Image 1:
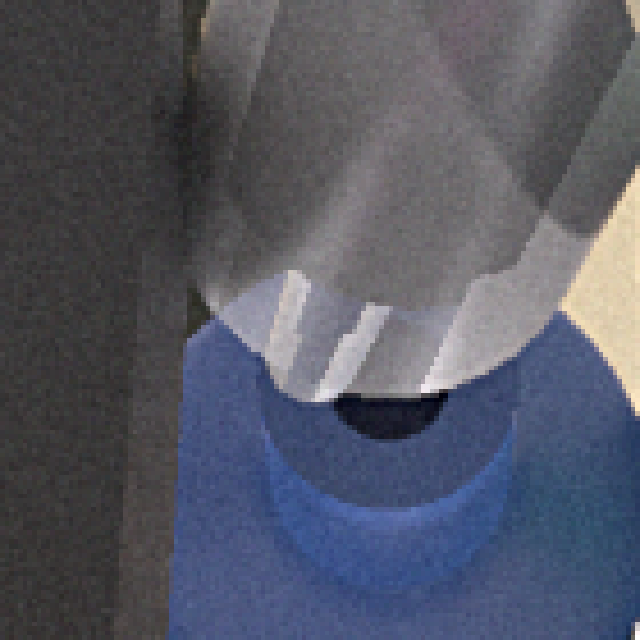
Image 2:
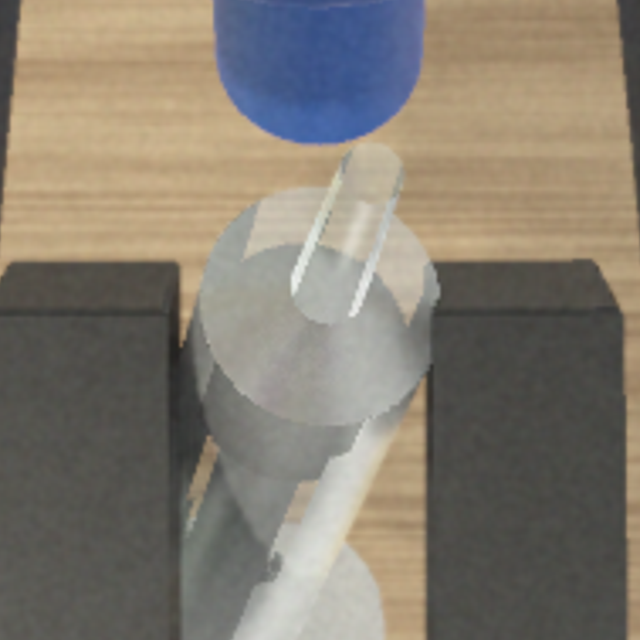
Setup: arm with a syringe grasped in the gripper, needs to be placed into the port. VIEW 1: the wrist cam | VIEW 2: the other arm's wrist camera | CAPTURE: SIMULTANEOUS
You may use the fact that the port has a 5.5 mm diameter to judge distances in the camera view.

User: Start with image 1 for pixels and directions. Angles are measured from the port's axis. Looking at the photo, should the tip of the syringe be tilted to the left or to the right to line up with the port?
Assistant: To the right.

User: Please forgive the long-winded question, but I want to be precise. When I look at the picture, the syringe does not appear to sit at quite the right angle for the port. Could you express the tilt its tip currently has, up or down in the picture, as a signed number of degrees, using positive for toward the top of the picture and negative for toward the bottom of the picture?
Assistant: -4°

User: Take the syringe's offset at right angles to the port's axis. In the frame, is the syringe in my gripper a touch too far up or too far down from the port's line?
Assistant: down

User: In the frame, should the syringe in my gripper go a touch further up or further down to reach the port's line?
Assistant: up
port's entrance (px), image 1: (388, 379)
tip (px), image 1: (312, 357)
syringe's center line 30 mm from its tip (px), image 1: (410, 113)
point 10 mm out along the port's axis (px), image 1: (387, 326)
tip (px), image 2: (372, 172)
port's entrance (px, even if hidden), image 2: (319, 49)
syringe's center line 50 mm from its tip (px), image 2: (267, 443)
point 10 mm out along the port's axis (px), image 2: (319, 131)
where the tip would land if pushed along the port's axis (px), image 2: (374, 77)
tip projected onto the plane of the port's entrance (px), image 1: (318, 417)

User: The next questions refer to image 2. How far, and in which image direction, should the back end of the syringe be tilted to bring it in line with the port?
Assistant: 8° to the right

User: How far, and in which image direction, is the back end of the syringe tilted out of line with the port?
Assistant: 8° to the left
